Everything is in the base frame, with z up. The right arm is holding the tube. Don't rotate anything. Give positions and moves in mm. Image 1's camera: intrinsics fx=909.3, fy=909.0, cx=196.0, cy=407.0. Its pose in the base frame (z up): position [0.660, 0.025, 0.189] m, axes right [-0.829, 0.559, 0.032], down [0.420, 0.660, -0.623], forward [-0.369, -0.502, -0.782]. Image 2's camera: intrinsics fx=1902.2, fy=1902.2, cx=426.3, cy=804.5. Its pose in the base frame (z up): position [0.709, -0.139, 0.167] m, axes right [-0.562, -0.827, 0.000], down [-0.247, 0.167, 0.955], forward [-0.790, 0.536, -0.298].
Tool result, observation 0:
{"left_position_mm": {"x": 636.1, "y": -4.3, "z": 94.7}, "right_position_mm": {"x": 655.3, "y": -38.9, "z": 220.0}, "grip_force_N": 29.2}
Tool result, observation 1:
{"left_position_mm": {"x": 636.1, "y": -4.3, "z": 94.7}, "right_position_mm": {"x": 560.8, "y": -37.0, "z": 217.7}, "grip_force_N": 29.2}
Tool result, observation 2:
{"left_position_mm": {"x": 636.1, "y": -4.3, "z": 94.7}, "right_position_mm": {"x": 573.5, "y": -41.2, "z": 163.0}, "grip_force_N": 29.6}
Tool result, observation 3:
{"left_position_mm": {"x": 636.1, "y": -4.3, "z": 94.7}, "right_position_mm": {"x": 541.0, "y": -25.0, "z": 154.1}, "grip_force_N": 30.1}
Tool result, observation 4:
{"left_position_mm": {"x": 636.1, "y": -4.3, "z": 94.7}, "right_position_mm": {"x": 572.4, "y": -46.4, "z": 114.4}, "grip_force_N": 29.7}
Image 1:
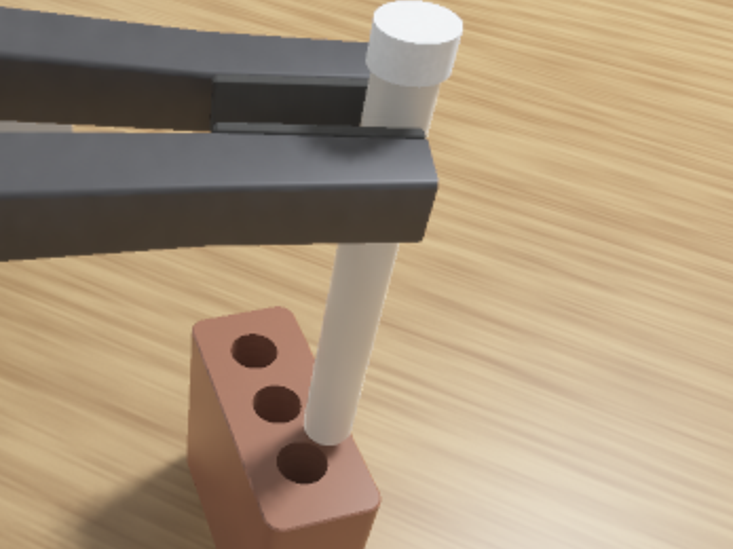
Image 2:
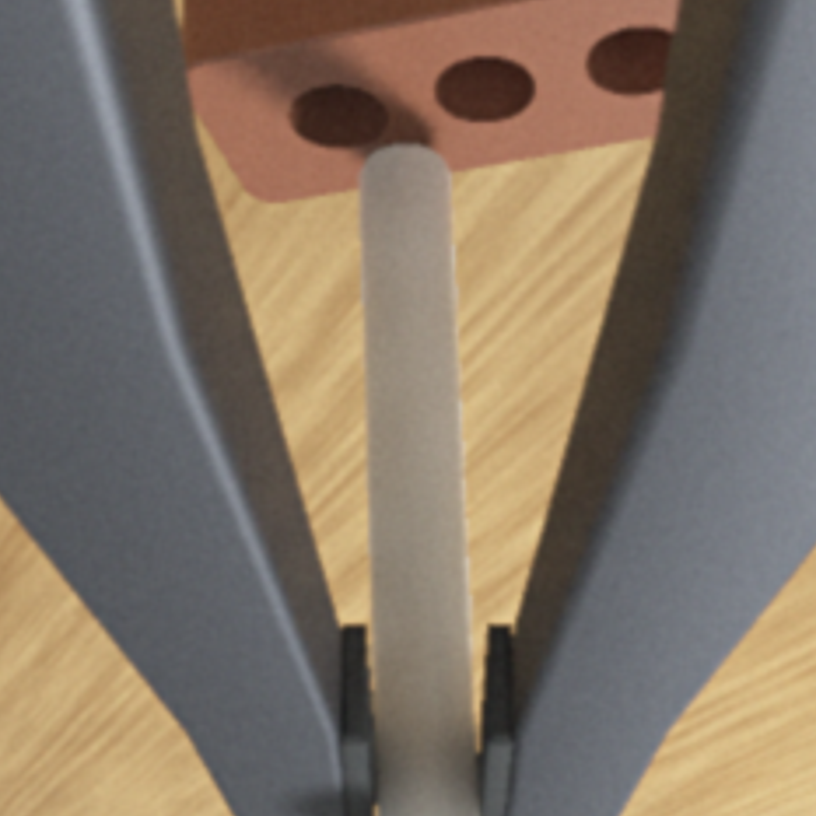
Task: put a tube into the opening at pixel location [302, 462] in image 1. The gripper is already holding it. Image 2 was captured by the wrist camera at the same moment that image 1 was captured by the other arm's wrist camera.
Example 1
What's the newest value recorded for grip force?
29.7 N
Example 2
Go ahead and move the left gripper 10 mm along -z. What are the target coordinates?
{"x": 636.1, "y": -4.3, "z": 84.7}
